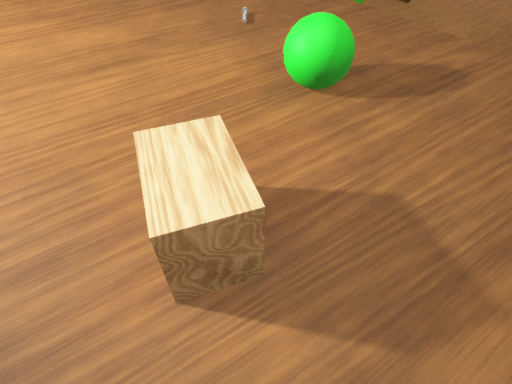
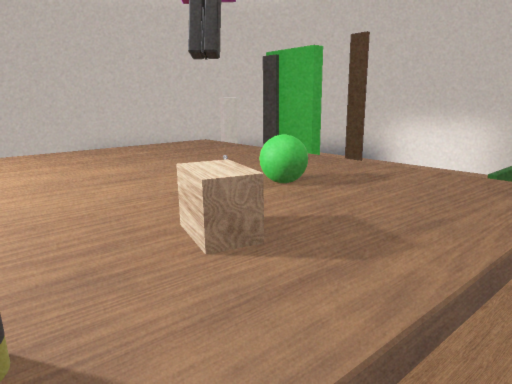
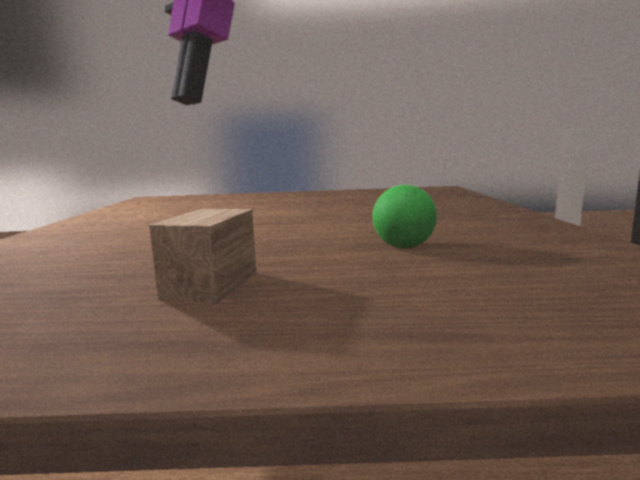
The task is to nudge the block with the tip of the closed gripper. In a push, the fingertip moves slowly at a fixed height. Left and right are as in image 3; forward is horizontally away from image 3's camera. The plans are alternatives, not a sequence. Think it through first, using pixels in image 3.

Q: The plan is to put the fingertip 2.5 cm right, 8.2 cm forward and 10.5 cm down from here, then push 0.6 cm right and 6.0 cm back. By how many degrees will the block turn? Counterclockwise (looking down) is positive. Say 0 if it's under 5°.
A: Center of mass: (208, 251)
Path: (245, 216) to (240, 228)
Looking along the push, its line passes 2.6 cm left of the center of mass.
Pushing on the left turns it clockwise.
Answer: -19

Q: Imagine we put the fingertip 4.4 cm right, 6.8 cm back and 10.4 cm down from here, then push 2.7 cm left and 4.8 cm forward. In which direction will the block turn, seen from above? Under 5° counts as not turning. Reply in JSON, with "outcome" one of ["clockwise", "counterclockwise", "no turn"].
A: Center of mass: (208, 251)
Path: (237, 252) to (214, 238)
The line of the push goes through the center of mass.
The fingertip meets that side 47° from head-on, so it slides along it, and the force ends up left of the center of mass.
That turns it clockwise.
Answer: {"outcome": "clockwise"}

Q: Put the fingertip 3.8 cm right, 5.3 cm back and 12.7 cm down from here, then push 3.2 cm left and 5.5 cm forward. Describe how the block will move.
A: Center of mass: (208, 251)
Path: (234, 278) to (208, 260)
The line of the push goes through the center of mass.
The fingertip meets that side 45° from head-on, so it slides along it, and the force ends up left of the center of mass.
That turns it clockwise.
Answer: It slides, and turns clockwise by about 20° (seen from above).

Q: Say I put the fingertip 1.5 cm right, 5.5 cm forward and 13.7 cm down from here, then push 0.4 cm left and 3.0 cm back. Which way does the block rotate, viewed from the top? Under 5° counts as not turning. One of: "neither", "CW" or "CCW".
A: Center of mass: (208, 251)
Path: (232, 254) to (221, 263)
The line of the push goes through the center of mass.
That leaves almost no lever to turn it.
Answer: neither
